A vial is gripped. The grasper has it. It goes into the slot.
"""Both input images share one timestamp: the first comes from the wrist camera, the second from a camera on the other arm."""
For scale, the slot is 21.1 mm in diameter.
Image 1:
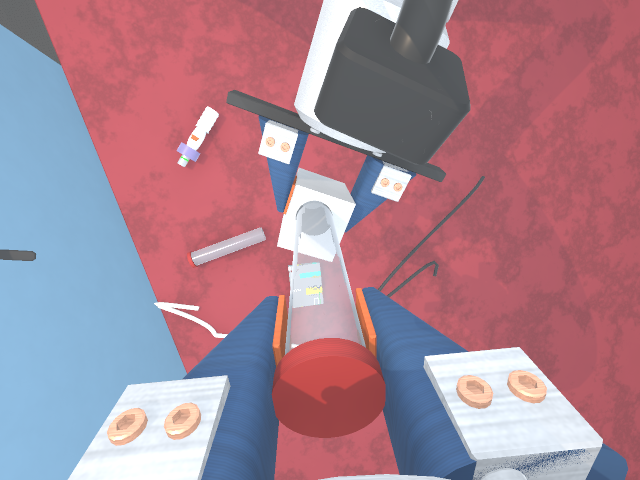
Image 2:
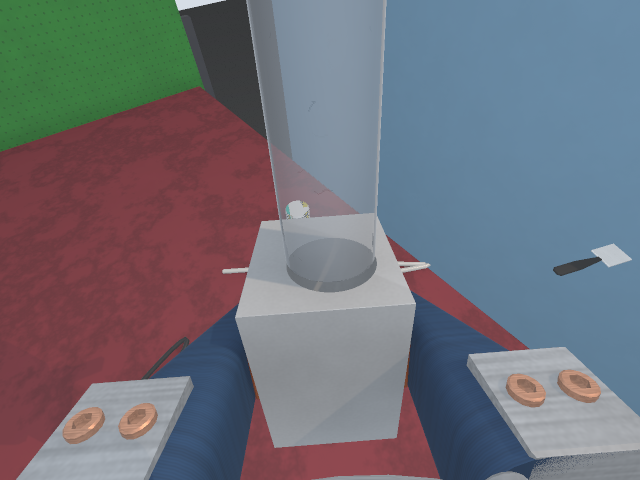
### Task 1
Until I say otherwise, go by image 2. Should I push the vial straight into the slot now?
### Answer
Yes. It's lined up and straight, so guide it straight in.
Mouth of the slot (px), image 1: [314, 218]
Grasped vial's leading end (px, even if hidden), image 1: [314, 219]
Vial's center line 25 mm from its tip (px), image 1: [316, 237]
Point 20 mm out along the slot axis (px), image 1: [315, 232]
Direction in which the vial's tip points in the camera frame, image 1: [-0.05, -0.40, 0.92]
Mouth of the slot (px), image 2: [331, 261]
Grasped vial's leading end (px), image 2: [330, 256]
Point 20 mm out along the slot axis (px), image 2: [326, 180]
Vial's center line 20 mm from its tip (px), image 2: [325, 173]
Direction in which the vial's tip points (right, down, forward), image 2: [0.06, 0.85, 0.53]
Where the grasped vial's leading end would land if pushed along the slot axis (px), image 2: [330, 261]
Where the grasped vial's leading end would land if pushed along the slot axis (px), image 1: [314, 218]
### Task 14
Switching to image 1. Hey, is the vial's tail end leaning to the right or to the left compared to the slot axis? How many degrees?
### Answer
0°
